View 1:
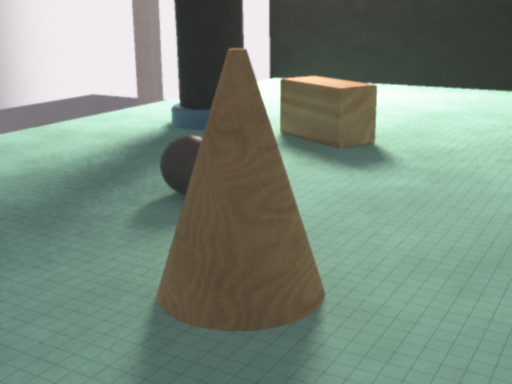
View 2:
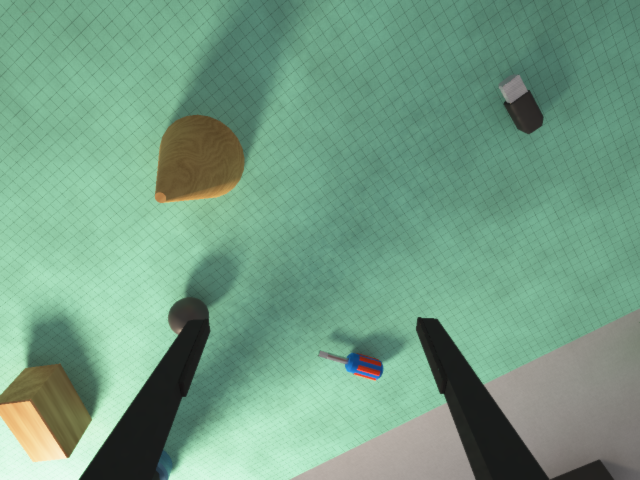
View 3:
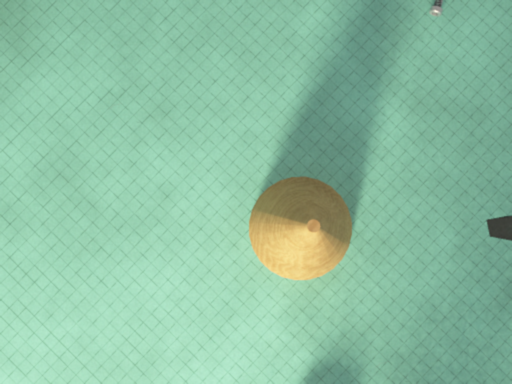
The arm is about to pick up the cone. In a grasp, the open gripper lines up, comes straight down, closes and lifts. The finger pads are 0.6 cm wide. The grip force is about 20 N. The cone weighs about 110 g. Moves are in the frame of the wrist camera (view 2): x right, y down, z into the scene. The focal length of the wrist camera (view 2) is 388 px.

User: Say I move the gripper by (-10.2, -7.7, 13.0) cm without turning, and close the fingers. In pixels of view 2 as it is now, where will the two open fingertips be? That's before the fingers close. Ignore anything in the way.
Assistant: (120, 179) and (233, 179)

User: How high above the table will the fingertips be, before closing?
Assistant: 7.4 cm

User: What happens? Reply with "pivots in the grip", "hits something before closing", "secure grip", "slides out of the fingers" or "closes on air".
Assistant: secure grip
